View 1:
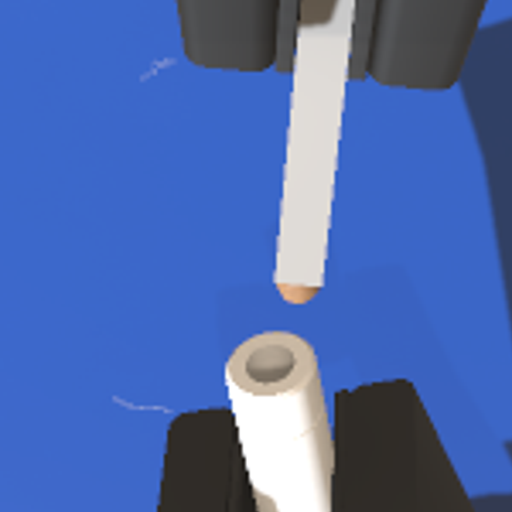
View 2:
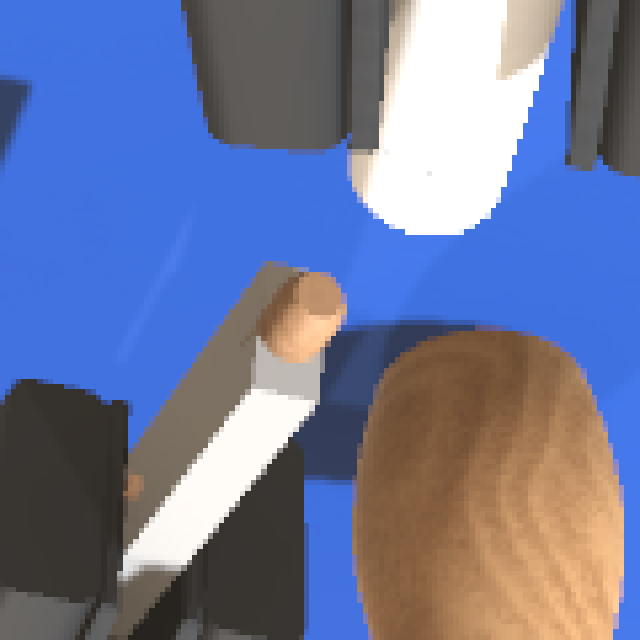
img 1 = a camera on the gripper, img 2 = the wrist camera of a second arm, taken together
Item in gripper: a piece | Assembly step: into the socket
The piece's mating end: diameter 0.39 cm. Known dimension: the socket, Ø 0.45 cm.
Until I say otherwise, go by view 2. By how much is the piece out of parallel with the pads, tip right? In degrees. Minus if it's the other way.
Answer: 0
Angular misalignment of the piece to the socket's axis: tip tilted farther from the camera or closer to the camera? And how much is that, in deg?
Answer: 1° closer
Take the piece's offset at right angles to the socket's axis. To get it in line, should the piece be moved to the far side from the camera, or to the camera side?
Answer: To the far side from the camera, 2.2 mm.
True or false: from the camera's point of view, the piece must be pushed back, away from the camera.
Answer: True
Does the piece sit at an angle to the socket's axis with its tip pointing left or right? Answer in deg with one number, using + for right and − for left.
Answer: 12
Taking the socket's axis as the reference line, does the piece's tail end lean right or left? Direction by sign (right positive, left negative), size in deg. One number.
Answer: -12
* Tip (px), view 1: [297, 292]
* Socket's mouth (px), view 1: [270, 363]
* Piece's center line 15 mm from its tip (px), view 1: [311, 158]
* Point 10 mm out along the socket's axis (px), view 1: [253, 287]
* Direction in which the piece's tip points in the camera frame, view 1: [-0.11, 0.83, 0.54]
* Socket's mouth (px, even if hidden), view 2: [425, 172]
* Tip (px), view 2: [319, 294]
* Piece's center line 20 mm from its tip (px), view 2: [211, 436]
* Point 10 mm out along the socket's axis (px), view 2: [396, 271]
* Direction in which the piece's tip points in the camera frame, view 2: [0.40, -0.53, -0.75]
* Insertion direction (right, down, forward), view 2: [0.20, -0.61, -0.76]
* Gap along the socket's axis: 0.0108 m
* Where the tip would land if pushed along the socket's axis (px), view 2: [346, 187]
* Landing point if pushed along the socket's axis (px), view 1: [313, 375]
